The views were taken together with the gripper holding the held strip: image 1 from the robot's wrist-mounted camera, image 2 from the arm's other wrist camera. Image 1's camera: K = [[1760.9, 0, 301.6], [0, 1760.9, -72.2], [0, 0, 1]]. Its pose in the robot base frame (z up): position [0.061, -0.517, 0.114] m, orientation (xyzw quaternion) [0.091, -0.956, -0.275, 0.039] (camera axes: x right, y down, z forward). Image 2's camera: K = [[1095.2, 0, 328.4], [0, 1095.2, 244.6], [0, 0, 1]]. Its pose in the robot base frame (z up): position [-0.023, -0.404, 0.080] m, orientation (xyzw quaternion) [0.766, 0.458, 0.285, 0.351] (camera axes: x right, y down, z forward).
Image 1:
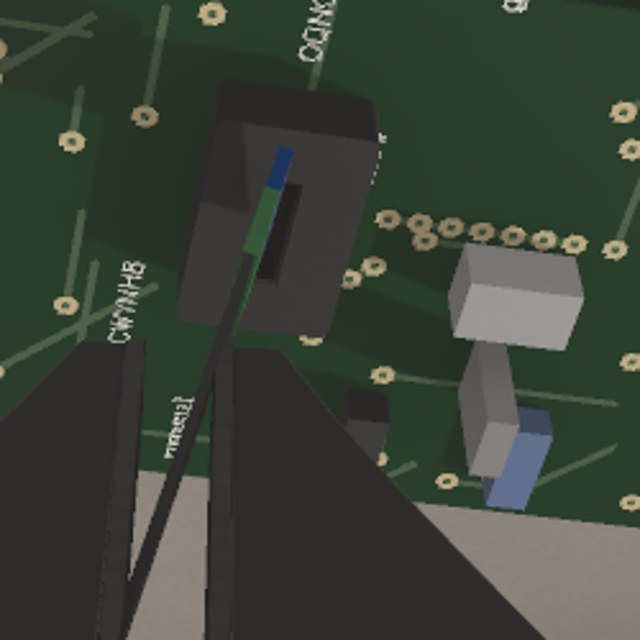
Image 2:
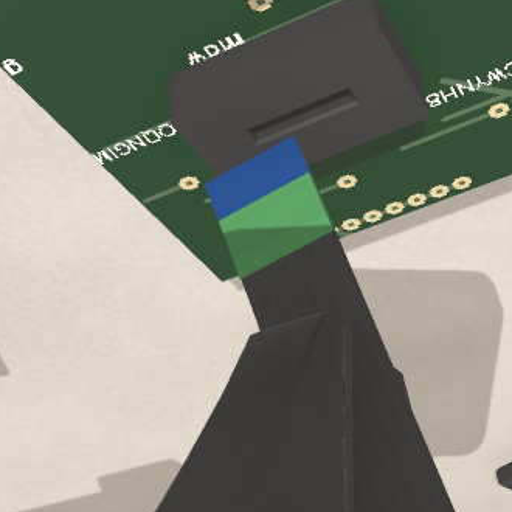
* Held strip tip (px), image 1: [275, 189]
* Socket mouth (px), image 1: [274, 234]
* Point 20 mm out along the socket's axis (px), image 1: [278, 442]
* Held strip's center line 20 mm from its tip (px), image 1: [196, 413]
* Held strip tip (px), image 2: [251, 162]
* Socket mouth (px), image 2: [301, 117]
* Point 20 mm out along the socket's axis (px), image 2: [327, 307]
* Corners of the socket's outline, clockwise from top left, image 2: [247, 132], [347, 90], [356, 102], [257, 143]
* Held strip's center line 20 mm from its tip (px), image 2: [329, 360]
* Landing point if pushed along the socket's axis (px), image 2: [249, 148]
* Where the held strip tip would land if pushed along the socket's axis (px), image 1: [274, 174]

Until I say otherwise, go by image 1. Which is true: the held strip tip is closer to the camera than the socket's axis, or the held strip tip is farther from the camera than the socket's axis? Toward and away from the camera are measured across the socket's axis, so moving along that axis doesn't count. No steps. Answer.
Closer

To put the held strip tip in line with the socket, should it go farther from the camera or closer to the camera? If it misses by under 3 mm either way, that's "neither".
Farther

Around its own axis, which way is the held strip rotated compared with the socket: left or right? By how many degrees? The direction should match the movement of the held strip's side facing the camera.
1° right

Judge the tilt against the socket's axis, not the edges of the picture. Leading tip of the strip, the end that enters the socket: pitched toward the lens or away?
Toward the lens

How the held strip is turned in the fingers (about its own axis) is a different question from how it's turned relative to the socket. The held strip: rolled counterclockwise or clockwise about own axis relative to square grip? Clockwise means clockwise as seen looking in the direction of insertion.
Clockwise

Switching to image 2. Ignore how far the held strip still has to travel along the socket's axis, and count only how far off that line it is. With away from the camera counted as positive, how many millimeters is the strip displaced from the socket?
3 mm

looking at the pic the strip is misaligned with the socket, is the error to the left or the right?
to the left
